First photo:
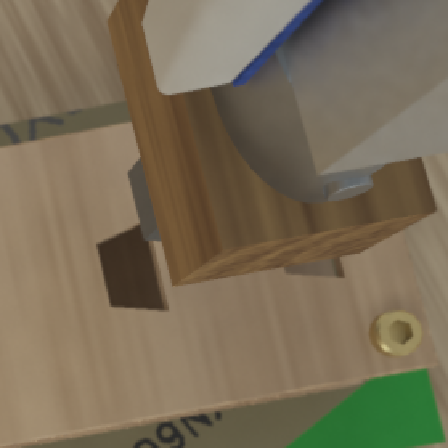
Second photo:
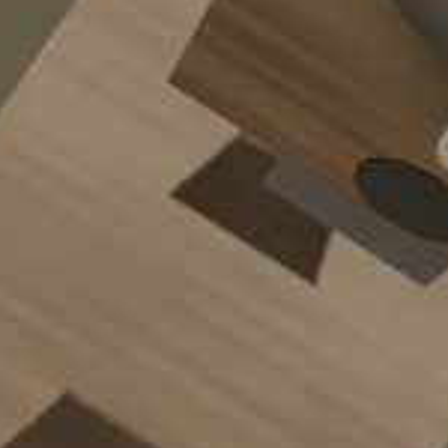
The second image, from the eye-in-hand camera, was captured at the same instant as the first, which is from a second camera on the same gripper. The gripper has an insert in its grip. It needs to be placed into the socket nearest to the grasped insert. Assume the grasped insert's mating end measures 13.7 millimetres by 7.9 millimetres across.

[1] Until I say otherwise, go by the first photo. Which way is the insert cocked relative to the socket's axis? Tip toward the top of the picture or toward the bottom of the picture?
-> down
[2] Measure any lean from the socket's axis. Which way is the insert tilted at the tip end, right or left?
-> Left
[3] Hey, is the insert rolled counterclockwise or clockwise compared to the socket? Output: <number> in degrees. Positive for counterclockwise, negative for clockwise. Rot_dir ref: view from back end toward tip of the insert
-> 0
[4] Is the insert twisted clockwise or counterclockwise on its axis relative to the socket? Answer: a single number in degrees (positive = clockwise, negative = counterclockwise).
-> 0
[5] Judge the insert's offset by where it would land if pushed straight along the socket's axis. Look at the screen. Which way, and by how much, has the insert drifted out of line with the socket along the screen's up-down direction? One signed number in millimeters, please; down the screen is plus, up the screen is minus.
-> -6 mm
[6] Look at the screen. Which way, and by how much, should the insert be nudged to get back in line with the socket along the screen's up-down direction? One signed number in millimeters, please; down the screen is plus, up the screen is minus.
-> +6 mm
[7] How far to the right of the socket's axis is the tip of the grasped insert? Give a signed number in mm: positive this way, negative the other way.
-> 1
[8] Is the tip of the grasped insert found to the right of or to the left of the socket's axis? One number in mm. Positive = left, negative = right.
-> -1
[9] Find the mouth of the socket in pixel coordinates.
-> [130, 269]
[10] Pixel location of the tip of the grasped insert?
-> [163, 202]
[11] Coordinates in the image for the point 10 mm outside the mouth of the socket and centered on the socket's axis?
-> [151, 251]
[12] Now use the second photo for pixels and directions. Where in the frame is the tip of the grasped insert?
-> [370, 191]
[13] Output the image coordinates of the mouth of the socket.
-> [269, 199]
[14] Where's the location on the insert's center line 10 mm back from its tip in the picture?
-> [418, 145]
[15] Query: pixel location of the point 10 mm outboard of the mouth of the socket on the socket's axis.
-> [303, 151]
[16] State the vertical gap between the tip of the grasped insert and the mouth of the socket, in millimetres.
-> 14 mm
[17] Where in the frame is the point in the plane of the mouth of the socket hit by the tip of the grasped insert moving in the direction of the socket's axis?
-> [316, 253]
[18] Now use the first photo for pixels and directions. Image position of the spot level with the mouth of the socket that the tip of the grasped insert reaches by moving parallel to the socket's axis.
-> [134, 231]
